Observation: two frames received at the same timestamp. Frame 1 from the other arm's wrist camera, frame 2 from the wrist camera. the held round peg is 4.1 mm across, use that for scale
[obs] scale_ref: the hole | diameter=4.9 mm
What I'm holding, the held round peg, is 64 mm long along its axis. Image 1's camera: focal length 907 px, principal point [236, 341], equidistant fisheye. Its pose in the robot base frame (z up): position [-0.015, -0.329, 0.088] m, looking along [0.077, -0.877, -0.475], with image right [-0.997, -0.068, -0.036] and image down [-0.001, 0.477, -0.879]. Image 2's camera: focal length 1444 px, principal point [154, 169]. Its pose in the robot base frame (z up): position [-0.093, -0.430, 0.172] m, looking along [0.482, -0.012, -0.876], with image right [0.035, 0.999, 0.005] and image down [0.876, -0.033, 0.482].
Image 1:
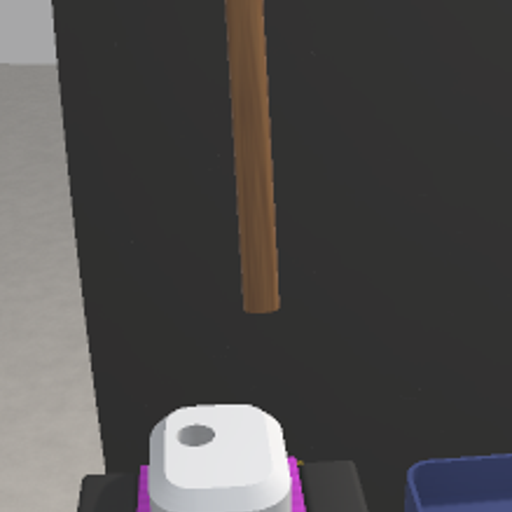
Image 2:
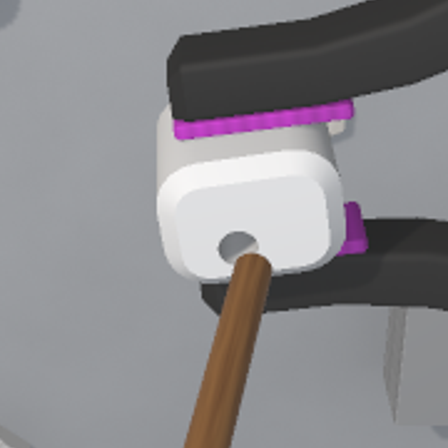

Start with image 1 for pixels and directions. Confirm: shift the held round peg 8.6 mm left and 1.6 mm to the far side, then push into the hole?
Not yet. Swing the held round peg's rear end 12 degrees to the near side, pivoting on its leading end. Then make that move, and slide it straight in.
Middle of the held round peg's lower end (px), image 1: [261, 308]
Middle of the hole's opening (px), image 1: [195, 435]
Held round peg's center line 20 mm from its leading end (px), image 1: [251, 132]
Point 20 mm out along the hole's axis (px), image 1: [185, 290]
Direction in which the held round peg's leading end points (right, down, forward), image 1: [0.06, 0.96, 0.28]
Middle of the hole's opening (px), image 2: [238, 248]
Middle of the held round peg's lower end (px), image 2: [253, 268]
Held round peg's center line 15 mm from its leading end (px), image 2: [230, 356]
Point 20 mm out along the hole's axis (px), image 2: [247, 346]
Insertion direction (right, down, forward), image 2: [0.00, -0.48, 0.88]
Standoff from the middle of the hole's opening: 18.0 mm
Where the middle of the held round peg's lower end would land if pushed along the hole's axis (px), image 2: [244, 185]
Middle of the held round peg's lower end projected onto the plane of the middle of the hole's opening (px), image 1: [264, 439]

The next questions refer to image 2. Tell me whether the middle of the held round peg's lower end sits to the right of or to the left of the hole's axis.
Right

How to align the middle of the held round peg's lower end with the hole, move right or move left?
Left
